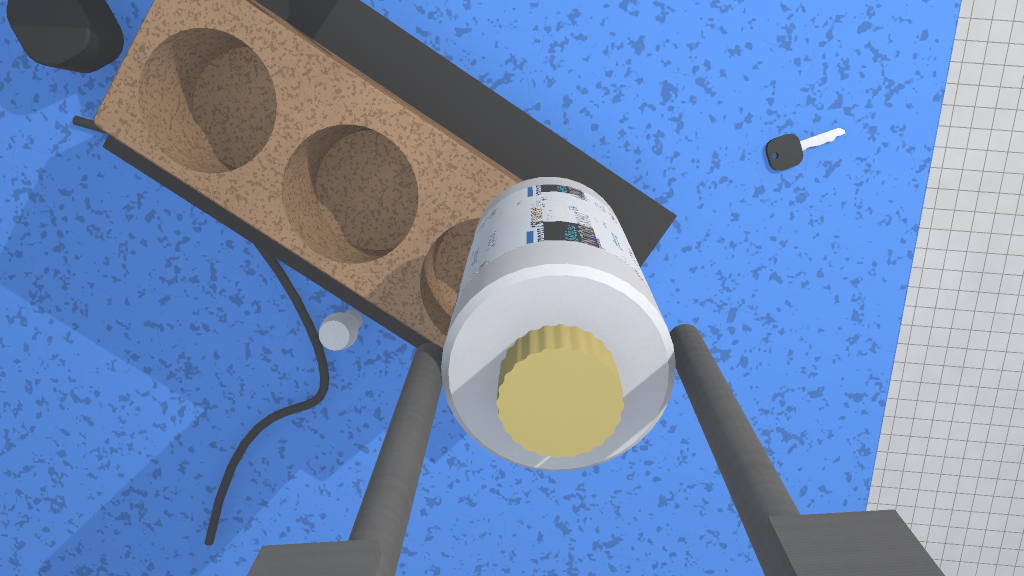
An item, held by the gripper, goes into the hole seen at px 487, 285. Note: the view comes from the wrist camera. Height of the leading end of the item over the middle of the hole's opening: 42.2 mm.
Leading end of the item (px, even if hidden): (547, 249)
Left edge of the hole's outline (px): (419, 284)
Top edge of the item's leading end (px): (549, 181)
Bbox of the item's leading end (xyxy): [479, 181, 617, 313]
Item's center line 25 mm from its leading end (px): (549, 272)
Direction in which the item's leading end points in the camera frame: [0.03, -0.36, 0.93]
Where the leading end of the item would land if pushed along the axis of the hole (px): (546, 237)
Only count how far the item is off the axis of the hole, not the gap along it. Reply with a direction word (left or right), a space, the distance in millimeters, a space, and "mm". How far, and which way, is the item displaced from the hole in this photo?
right 25.9 mm
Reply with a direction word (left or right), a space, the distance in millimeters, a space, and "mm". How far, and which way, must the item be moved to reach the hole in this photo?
left 25.9 mm
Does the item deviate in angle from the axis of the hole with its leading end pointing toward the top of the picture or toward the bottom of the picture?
Up
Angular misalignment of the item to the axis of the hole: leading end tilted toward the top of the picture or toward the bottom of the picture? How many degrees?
11° up
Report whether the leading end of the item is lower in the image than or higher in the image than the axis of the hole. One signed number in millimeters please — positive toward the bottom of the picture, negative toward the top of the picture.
-21.4
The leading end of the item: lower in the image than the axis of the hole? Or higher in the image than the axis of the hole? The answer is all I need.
Higher
